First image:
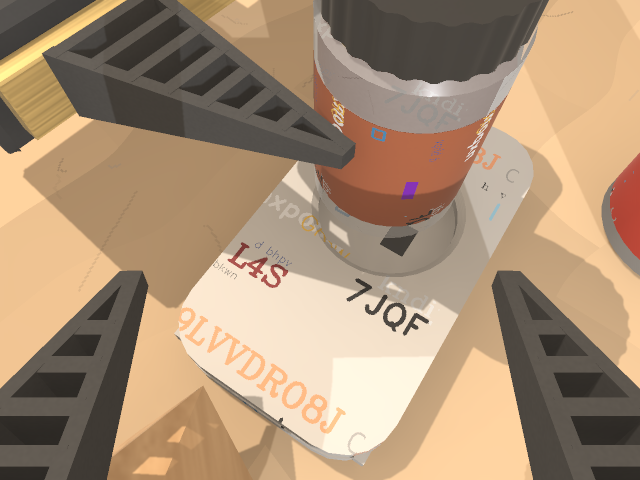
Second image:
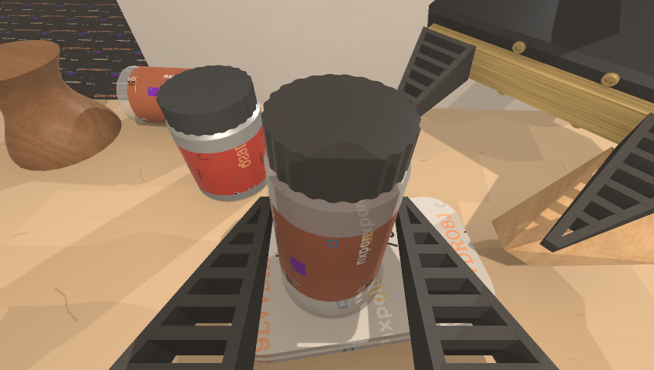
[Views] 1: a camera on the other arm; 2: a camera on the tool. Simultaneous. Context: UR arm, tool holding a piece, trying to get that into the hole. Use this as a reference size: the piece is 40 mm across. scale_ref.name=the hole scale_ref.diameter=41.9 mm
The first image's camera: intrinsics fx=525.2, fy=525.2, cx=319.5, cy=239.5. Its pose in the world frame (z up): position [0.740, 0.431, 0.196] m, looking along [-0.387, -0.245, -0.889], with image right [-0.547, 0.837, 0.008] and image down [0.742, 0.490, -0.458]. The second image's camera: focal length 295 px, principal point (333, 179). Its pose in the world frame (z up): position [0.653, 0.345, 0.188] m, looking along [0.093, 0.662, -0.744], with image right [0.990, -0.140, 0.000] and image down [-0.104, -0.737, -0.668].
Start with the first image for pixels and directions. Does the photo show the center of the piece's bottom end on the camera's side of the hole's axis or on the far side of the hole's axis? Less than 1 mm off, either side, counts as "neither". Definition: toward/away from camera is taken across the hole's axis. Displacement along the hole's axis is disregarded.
Far side
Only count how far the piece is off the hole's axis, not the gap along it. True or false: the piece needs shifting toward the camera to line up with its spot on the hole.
True
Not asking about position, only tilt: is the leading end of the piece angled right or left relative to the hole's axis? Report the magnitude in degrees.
0.8° left
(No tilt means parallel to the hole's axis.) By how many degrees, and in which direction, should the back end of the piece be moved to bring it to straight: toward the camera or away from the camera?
3.8°, away from the camera
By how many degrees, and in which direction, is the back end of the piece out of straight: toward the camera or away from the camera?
3.8°, toward the camera
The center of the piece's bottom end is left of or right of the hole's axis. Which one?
Left
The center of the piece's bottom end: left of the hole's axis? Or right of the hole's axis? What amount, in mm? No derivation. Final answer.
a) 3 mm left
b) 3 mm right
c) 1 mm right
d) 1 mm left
a
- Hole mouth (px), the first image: (388, 206)
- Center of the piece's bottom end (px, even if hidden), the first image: (385, 176)
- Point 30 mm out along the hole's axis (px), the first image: (403, 143)
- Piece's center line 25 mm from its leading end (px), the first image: (397, 122)
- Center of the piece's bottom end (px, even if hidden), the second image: (329, 262)
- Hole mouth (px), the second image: (332, 265)
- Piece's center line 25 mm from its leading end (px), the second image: (332, 227)
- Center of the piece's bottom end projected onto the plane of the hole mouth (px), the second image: (329, 273)
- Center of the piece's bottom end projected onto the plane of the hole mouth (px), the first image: (381, 196)
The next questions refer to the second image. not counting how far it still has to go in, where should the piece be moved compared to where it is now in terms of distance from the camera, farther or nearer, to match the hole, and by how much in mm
farther, 4 mm
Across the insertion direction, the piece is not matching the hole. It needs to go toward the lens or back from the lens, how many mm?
Back from the lens, 4 mm.
